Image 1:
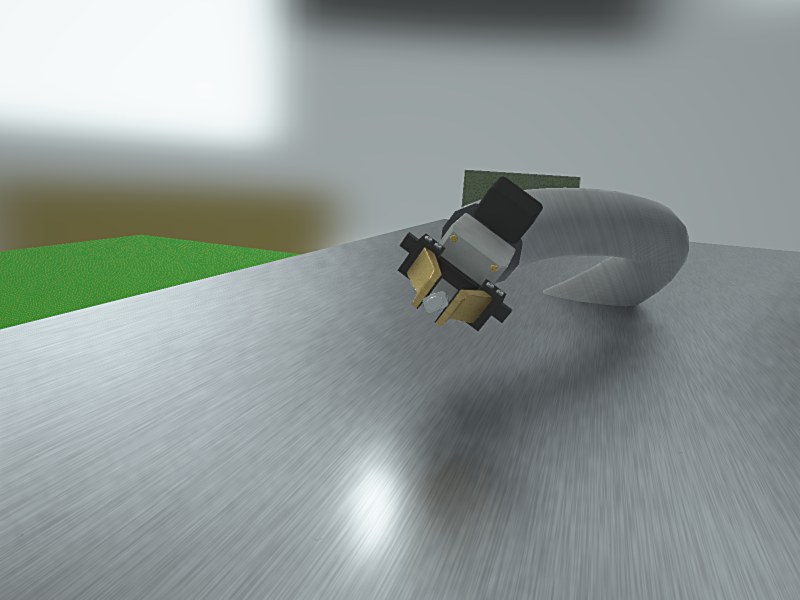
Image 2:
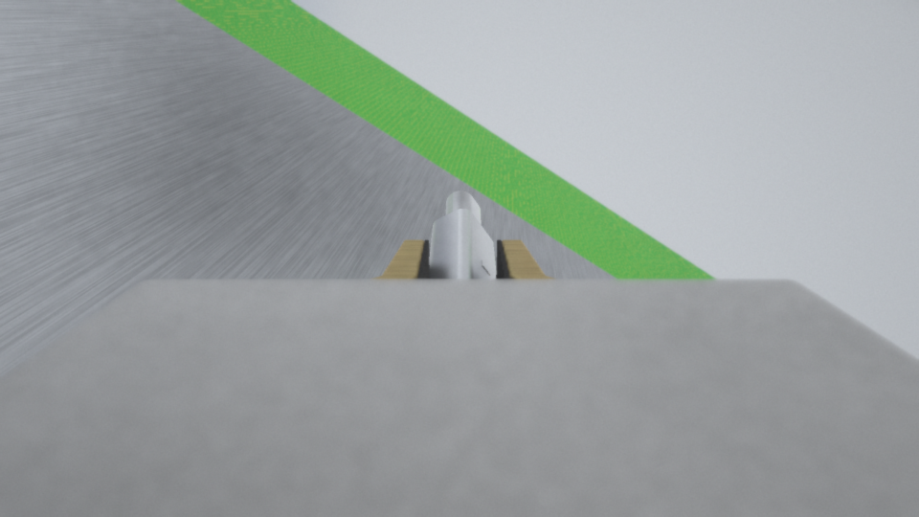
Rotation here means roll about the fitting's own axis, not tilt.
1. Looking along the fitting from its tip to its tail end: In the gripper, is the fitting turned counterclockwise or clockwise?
clockwise

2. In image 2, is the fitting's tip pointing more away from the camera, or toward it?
away
